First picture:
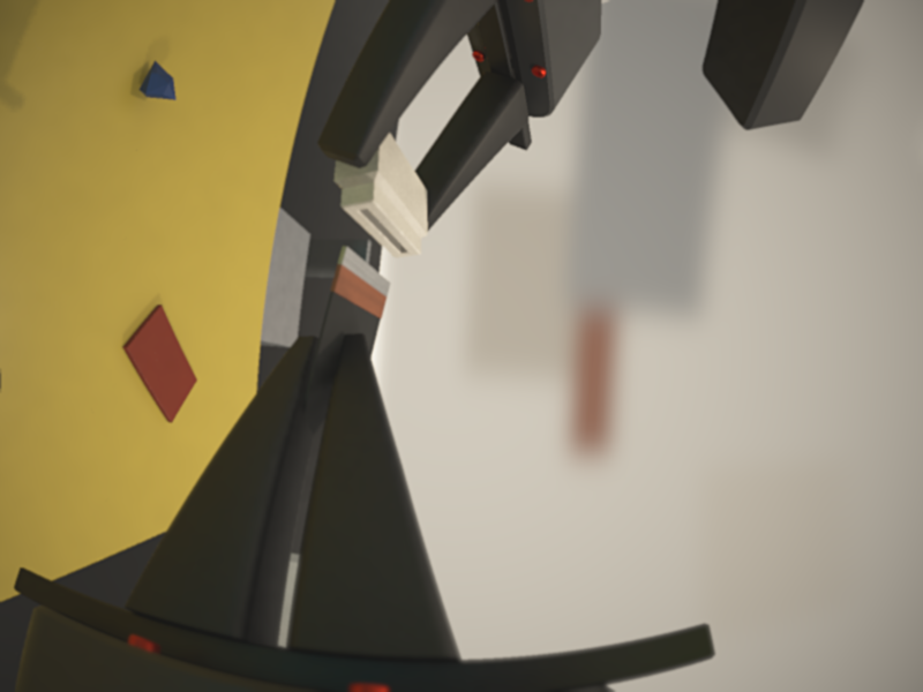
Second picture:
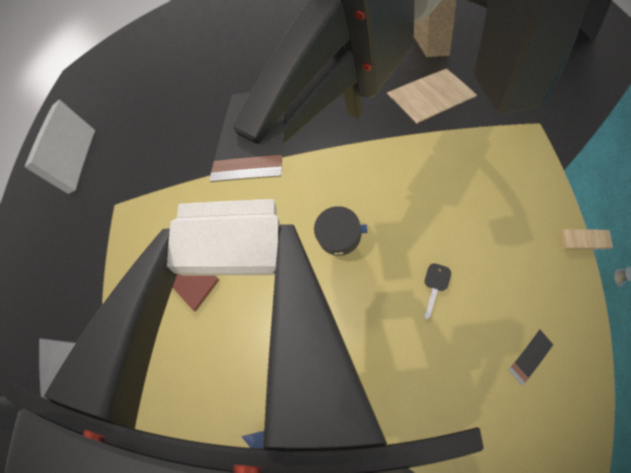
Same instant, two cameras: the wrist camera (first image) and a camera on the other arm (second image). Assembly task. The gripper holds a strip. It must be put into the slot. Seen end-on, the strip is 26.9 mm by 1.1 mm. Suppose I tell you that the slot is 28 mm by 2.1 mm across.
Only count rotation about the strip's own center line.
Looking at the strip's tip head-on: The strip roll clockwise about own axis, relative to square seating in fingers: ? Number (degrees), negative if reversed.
11
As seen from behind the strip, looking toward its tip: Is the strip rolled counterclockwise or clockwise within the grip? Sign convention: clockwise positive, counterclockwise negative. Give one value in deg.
-11
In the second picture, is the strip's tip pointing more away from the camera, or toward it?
toward
